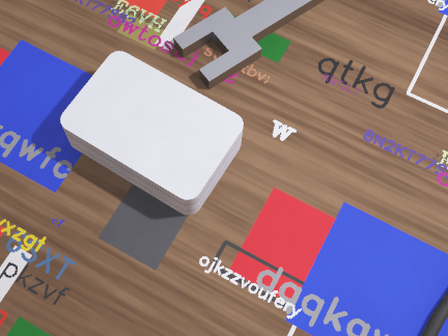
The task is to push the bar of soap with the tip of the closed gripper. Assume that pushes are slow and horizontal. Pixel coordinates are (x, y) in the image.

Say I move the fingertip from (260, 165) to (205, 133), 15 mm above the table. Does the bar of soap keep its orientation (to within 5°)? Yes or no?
No
